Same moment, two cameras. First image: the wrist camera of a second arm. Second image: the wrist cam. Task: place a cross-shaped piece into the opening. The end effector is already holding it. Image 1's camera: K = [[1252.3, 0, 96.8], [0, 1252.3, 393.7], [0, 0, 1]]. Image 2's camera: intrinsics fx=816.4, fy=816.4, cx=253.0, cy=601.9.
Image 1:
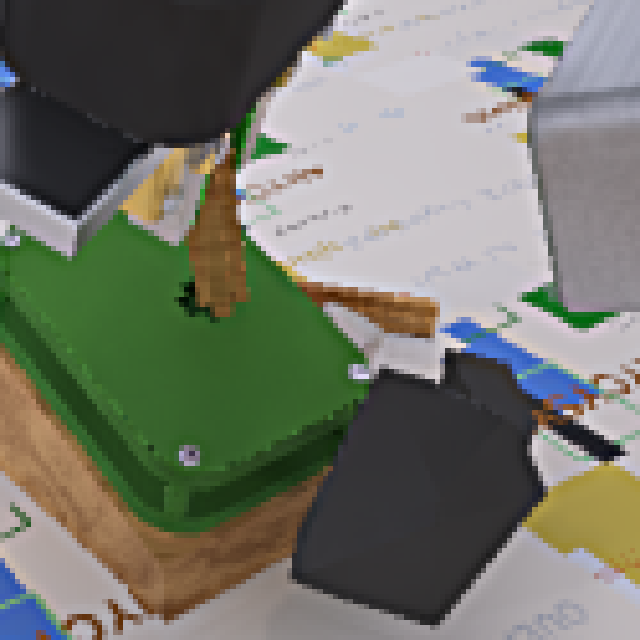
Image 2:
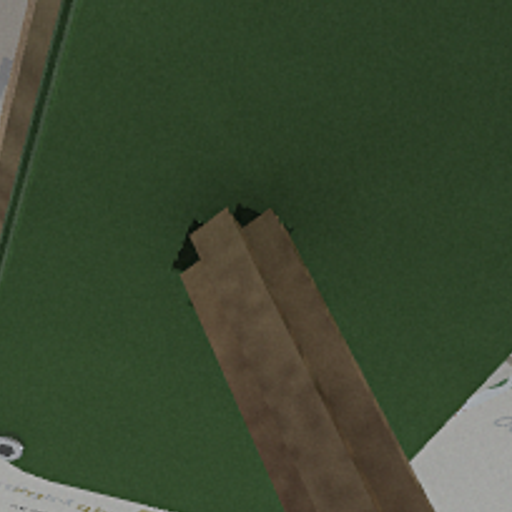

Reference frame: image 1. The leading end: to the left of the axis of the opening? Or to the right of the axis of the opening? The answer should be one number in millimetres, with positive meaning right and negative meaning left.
3.2

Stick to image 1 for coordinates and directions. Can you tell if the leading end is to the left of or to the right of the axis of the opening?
right

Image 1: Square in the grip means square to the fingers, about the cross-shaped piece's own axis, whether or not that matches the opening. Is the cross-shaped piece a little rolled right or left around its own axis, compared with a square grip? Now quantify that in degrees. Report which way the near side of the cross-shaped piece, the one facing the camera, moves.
30.5° right

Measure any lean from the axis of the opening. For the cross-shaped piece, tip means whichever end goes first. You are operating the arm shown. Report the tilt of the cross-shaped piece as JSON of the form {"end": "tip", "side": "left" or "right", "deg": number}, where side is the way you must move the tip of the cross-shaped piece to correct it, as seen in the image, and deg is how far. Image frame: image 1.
{"end": "tip", "side": "left", "deg": 12.6}

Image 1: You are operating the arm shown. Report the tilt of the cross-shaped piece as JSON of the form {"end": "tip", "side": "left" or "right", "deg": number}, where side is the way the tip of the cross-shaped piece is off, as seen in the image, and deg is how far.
{"end": "tip", "side": "right", "deg": 12.6}

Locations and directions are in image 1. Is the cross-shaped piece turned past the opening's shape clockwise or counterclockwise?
clockwise

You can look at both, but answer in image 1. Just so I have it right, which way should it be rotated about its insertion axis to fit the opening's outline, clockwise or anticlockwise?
Anticlockwise

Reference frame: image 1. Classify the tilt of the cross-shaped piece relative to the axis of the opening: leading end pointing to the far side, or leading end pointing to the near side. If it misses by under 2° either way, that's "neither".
far side

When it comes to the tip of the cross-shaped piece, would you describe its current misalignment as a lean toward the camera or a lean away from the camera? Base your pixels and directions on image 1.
Away

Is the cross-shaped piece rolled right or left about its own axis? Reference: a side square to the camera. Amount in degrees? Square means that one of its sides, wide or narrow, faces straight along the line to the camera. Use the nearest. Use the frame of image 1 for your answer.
Can't tell exactly from this view: somewhere between 18.0° left and 17.0° right. A closer look or another angle would help.

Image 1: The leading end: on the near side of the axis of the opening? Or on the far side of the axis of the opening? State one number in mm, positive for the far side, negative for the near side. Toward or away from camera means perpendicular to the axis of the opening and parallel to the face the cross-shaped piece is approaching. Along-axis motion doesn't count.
-0.5
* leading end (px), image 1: x=222, y=295
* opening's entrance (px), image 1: x=206, y=298
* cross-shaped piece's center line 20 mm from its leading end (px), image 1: x=215, y=240
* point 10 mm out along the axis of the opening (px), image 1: x=215, y=265
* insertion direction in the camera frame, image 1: [-0.11, 0.63, 0.77]
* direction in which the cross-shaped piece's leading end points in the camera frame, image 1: [0.16, 0.48, 0.86]
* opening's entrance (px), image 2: x=238, y=267
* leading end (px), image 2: x=234, y=254
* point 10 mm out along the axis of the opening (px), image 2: x=243, y=334
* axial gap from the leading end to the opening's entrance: 2.5 mm
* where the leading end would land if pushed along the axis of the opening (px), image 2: x=233, y=238
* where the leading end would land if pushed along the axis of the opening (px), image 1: x=220, y=303

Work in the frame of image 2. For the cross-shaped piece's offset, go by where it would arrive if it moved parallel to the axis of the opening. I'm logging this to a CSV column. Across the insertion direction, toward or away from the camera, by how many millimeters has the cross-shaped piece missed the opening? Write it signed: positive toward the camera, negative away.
3.2

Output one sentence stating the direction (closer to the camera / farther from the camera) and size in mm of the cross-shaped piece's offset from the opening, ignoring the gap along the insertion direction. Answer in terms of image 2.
The cross-shaped piece is 3.2 mm closer to the camera.
